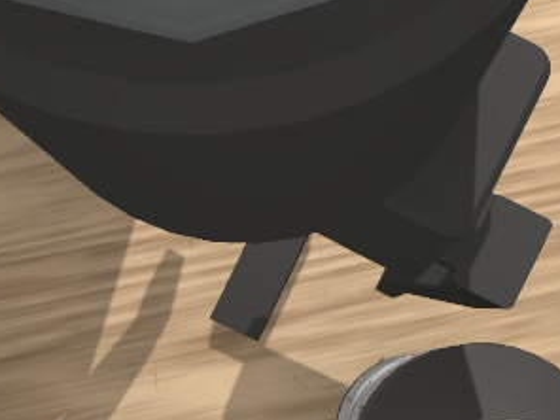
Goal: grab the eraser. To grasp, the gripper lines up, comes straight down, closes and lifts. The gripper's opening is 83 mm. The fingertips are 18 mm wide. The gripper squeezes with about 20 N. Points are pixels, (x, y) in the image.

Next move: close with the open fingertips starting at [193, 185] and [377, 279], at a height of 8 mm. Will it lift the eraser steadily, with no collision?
Yes.
